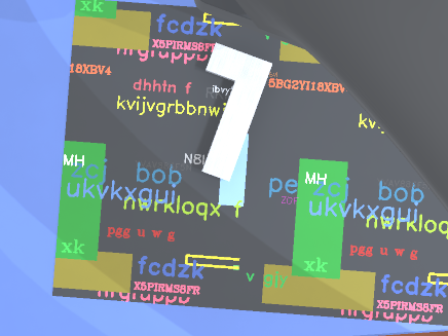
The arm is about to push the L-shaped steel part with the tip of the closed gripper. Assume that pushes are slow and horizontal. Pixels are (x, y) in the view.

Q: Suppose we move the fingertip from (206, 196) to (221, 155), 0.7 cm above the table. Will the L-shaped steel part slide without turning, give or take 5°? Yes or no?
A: Yes
